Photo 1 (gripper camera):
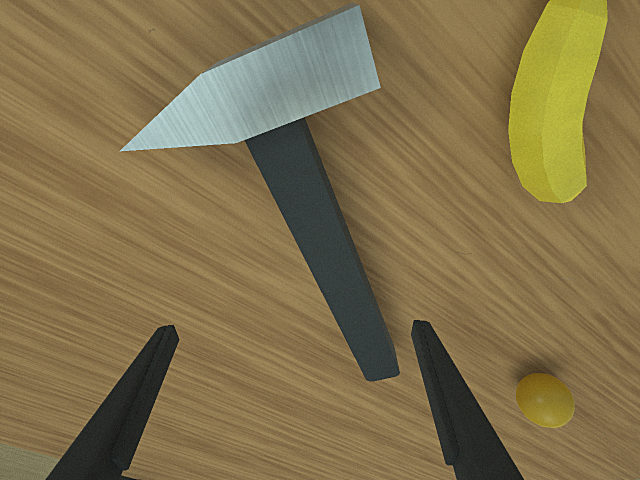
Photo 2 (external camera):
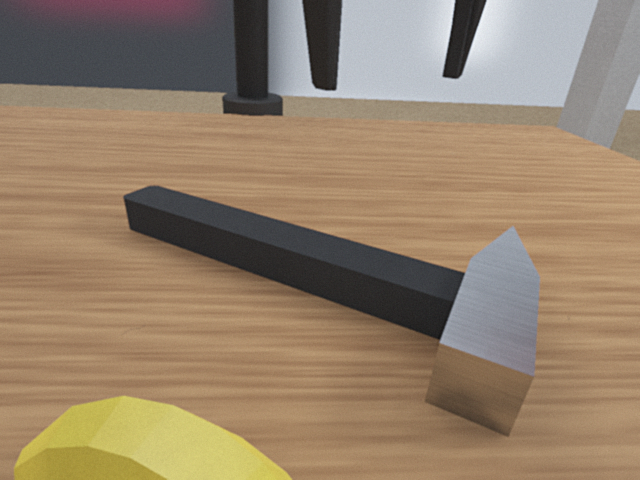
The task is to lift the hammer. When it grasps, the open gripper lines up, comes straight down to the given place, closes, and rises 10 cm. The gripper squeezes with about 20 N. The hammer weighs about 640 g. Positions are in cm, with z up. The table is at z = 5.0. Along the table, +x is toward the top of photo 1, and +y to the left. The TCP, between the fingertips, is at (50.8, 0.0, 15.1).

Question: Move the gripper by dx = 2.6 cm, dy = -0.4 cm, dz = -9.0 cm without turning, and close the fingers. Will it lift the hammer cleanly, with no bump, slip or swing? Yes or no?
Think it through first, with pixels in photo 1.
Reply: Open fingertips: (234, 148) and (388, 144)
Their height above the table: 1.2 cm
Way in: clear.
The fingers overlap it by 1.0 cm from their tips.
Width at the pads: 3.1 cm
Once gripped, the pads press on it about 25° from head-on.
Weight: about 640 g
Center of mass: (275, 113), 1.7 cm horizontally from the middle of where it's gripped
That's more twist than the pads can resist.
Answer: No

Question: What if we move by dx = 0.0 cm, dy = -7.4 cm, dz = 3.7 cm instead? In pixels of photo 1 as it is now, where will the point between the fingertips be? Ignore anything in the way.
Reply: (605, 455)

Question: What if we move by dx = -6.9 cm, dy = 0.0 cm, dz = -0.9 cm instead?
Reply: (301, 416)
